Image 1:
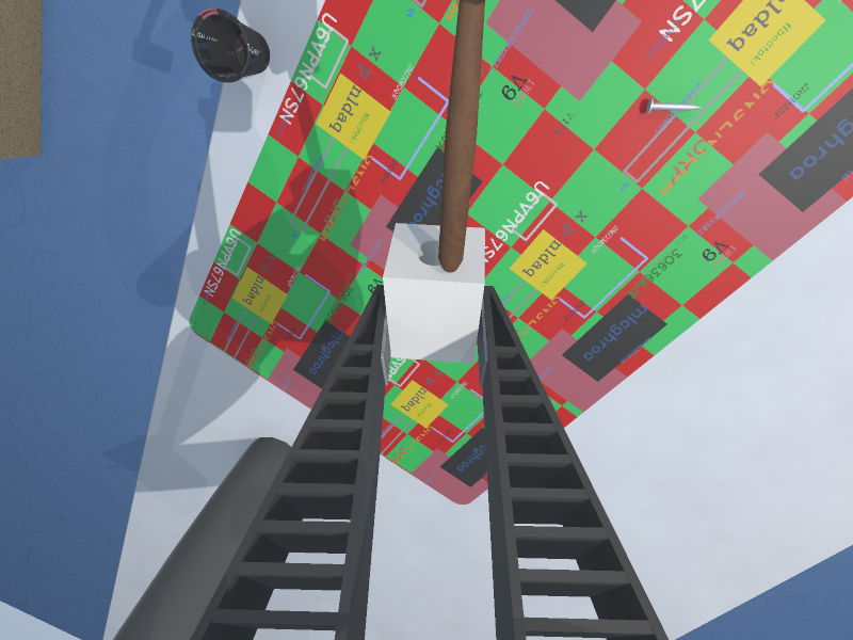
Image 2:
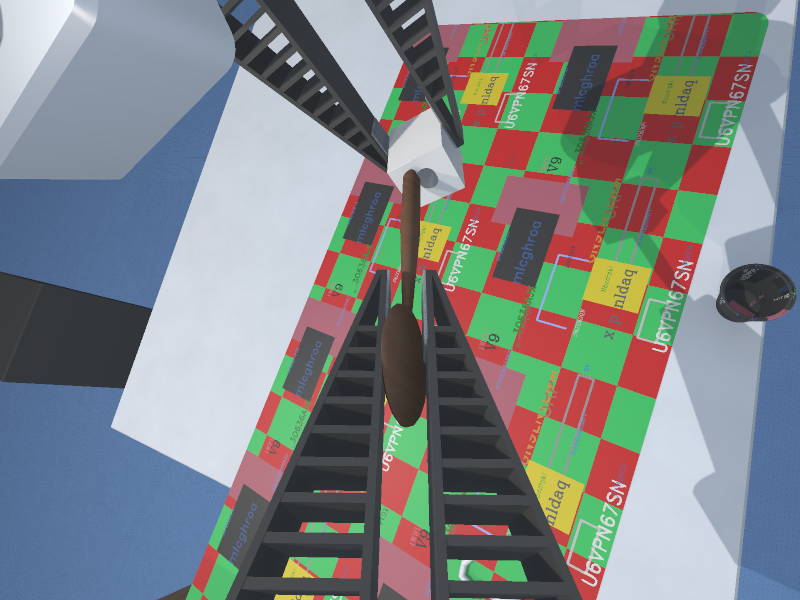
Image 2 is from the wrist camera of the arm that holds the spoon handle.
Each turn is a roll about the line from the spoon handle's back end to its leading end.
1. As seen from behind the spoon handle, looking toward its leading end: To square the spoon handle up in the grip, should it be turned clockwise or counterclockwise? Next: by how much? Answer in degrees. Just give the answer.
30 degrees clockwise
